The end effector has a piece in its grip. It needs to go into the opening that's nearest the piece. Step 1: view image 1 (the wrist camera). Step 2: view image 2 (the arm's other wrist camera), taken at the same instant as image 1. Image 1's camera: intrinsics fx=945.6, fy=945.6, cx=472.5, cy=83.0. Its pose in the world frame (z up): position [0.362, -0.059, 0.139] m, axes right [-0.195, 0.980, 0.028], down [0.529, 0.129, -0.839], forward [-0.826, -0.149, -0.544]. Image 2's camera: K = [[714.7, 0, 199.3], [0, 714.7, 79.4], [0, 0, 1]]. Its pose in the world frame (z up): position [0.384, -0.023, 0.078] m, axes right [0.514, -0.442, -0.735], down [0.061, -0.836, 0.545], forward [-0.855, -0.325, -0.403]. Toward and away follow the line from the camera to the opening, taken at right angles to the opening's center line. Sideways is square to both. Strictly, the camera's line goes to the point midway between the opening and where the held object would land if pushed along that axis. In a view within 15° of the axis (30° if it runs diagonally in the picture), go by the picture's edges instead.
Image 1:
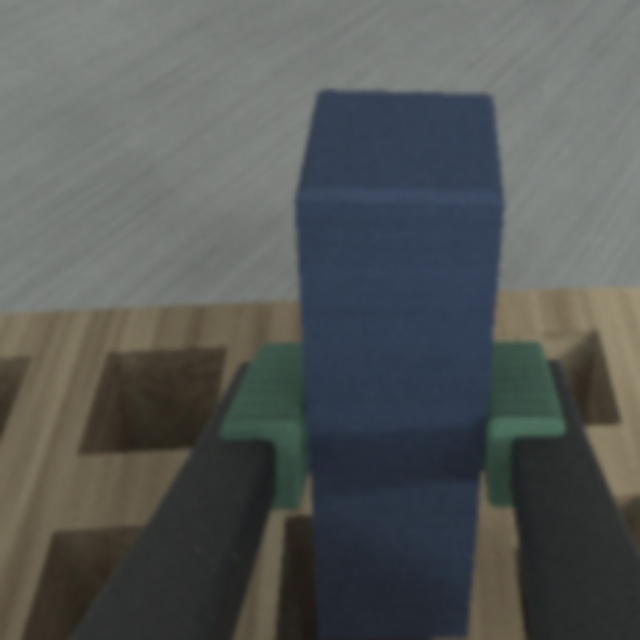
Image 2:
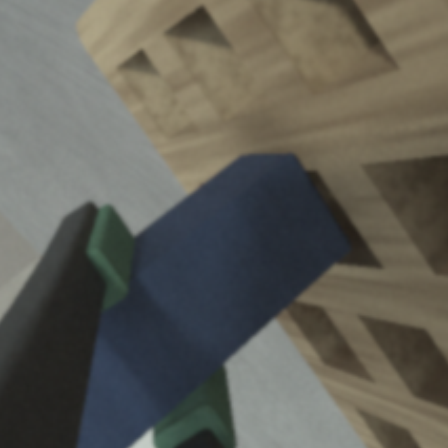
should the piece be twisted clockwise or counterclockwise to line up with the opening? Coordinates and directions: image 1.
counterclockwise
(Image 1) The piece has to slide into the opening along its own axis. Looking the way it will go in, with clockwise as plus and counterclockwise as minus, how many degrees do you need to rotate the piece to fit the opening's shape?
-3°
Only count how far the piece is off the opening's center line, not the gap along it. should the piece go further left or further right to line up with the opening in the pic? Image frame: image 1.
further left
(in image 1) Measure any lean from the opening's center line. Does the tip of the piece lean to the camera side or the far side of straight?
It leans to the camera side, by 2°.
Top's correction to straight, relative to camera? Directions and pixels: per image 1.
2° toward the camera.
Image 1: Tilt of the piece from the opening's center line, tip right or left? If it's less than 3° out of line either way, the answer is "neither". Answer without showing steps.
neither
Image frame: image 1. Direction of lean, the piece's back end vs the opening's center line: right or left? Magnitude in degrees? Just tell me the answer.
right, 2°
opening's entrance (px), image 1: [353, 579]
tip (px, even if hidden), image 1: [396, 572]
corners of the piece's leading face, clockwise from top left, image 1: [338, 516], [457, 516], [460, 636], [326, 636]
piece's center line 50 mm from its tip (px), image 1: [402, 221]
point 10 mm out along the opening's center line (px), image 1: [350, 527]
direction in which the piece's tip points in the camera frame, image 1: [-0.05, 0.86, 0.51]
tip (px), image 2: [296, 195]
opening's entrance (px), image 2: [318, 219]
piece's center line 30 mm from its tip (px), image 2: [128, 334]
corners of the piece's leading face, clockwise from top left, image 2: [250, 155], [296, 154], [349, 240], [297, 231]
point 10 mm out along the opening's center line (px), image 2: [270, 265]
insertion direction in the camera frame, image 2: [0.73, -0.55, 0.40]
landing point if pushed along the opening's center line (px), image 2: [299, 193]
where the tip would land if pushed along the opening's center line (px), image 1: [396, 575]
